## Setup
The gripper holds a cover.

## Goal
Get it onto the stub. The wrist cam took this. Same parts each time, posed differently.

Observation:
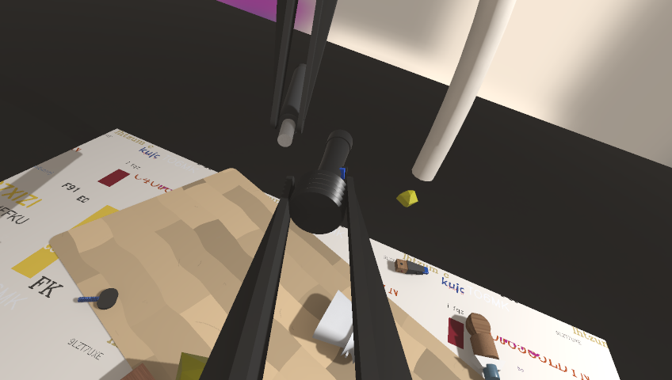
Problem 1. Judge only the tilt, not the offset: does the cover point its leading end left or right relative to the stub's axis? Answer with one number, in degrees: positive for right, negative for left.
10
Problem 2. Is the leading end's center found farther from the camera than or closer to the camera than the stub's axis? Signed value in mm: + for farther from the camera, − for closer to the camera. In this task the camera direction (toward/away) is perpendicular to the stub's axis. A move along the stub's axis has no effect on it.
-5.2
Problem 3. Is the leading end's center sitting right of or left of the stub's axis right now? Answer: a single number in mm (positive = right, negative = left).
30.1

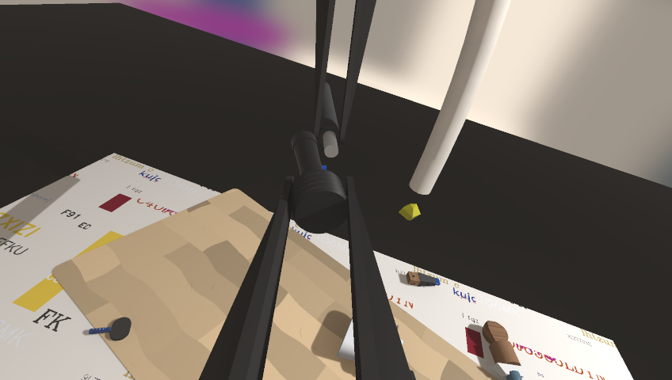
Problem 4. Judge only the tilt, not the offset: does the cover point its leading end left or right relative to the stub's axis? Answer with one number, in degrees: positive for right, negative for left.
-7
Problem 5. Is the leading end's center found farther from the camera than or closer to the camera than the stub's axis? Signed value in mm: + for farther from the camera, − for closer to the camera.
-7.2
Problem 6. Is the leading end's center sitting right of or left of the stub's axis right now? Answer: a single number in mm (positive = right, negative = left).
-14.8

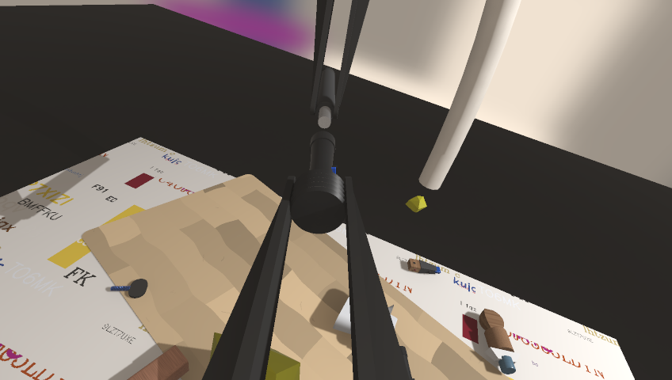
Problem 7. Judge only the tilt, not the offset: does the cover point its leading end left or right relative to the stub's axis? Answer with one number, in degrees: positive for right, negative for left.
0
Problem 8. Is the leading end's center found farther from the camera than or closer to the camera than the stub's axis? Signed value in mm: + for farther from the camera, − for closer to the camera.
0.0
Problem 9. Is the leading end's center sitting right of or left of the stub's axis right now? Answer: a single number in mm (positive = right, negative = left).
0.0

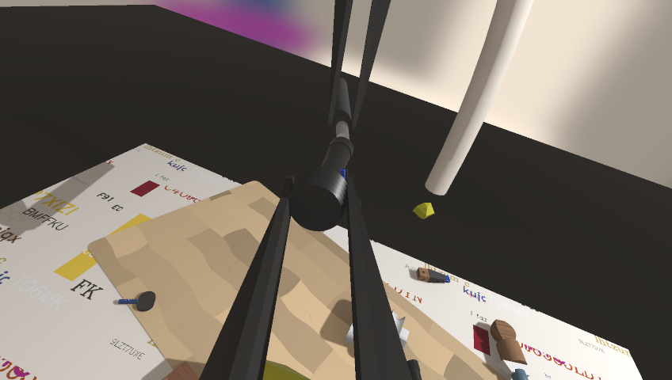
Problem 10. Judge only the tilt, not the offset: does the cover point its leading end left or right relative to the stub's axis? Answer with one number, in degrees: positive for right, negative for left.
10
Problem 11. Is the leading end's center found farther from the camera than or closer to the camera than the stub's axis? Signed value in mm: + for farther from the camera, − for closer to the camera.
-3.4
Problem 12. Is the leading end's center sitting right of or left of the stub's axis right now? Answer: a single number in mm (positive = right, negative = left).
-1.1

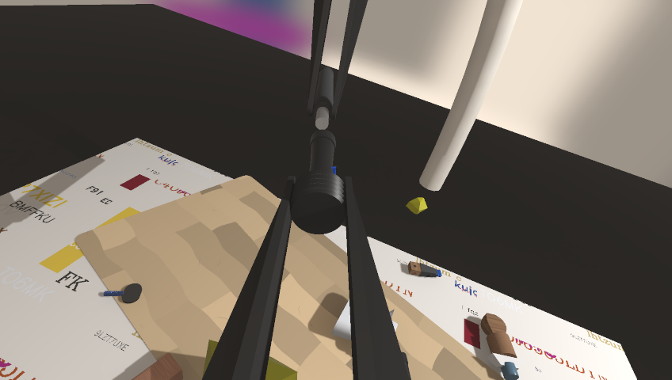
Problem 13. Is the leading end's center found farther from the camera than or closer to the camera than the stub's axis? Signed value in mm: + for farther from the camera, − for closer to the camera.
1.1
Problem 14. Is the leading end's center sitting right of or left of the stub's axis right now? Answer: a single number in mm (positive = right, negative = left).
1.5

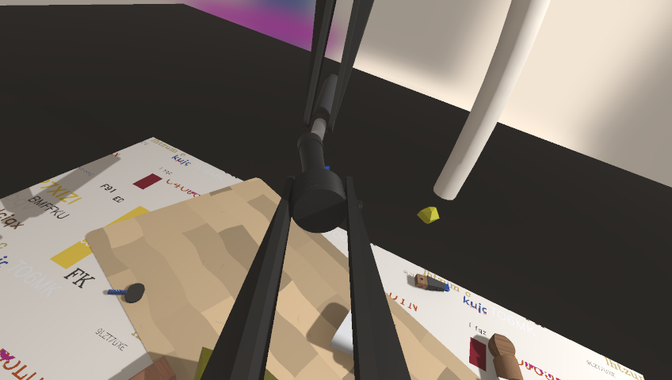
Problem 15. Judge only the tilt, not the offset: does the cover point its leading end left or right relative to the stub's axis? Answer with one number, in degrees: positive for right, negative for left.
-10
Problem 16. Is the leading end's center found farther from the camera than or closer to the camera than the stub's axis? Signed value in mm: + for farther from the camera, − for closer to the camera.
-0.4
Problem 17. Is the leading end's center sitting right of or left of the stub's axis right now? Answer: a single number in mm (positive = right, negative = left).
-2.4

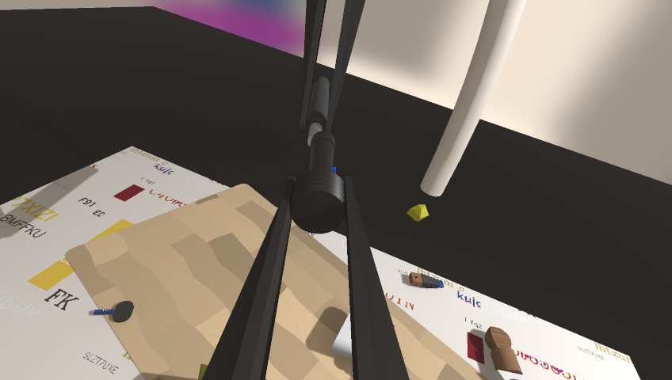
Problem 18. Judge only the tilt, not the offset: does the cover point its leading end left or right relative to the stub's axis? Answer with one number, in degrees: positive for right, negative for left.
0
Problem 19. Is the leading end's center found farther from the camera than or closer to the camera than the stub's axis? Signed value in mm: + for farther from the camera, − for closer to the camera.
-2.9
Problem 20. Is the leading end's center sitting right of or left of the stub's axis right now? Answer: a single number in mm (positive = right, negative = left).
4.6

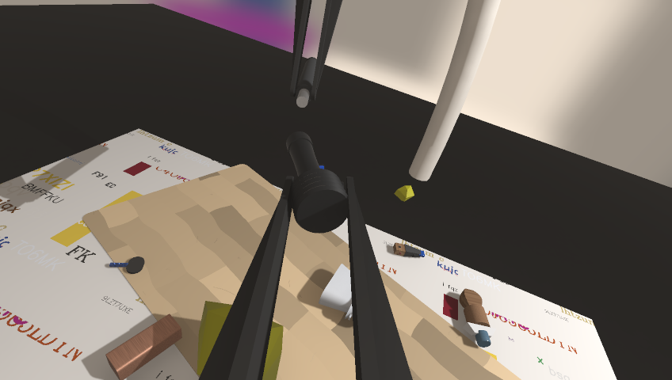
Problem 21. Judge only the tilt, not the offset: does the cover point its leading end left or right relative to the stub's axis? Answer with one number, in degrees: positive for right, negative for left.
-13
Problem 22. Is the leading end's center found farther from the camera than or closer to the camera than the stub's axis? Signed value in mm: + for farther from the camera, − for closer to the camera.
2.8
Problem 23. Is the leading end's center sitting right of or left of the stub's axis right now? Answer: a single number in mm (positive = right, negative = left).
3.8
